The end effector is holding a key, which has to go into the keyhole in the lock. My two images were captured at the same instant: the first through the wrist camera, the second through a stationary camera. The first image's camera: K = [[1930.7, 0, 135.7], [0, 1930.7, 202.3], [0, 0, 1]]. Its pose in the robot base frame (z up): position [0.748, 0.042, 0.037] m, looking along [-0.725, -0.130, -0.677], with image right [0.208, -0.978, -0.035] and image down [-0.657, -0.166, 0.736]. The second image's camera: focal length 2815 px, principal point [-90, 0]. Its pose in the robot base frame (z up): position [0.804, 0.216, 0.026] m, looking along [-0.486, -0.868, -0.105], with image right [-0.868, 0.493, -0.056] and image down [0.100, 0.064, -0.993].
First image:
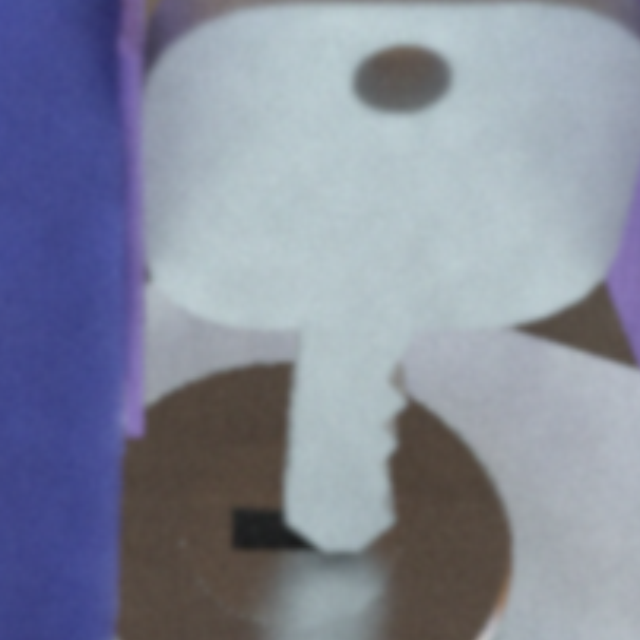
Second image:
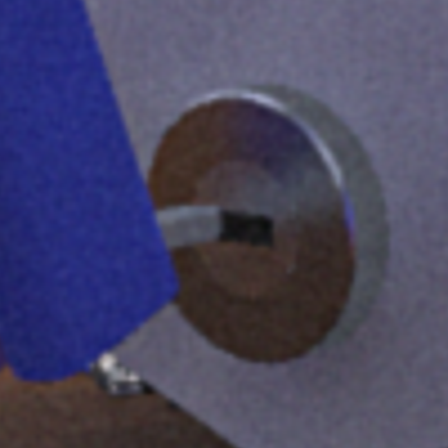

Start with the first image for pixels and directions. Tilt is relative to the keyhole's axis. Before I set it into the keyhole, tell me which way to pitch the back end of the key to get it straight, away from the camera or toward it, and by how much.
Away from the camera by 2°
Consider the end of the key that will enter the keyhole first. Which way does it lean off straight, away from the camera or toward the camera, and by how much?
Away from the camera, 2°
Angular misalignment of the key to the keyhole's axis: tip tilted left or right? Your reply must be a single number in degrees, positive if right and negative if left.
-1
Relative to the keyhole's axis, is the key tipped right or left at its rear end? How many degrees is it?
right, 1 degree
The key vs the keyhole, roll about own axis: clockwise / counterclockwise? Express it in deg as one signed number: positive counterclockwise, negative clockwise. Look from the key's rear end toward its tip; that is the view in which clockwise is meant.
1
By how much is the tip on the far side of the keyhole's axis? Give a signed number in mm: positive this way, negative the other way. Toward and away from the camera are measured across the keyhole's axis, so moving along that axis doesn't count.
-0.6
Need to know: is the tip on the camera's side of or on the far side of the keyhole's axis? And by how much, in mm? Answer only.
camera's side, 0.6 mm
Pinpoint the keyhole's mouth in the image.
[291, 530]
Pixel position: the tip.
[339, 532]
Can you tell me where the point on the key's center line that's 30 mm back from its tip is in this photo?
[384, 168]
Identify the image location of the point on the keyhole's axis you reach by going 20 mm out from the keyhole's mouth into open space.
[306, 297]
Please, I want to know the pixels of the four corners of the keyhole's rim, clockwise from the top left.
[231, 507], [351, 509], [353, 552], [231, 550]
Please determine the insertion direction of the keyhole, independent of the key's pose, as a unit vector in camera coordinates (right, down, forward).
[0.03, 0.68, 0.74]
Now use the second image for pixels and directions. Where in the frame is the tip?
[213, 218]
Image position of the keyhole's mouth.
[243, 228]
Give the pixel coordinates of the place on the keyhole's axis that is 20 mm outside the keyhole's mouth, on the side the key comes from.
[87, 268]
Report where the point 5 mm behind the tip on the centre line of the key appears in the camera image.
[175, 225]
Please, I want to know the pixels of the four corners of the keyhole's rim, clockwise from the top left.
[214, 209], [272, 216], [273, 248], [215, 240]
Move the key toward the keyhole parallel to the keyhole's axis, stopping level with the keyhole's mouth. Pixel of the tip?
[221, 216]
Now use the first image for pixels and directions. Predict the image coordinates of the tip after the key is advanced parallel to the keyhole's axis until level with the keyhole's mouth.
[338, 543]
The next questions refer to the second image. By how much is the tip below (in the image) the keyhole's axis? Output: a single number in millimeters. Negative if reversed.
-1.5
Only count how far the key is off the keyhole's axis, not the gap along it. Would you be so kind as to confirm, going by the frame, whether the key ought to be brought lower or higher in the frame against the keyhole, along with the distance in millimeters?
Lower, 1.5 mm
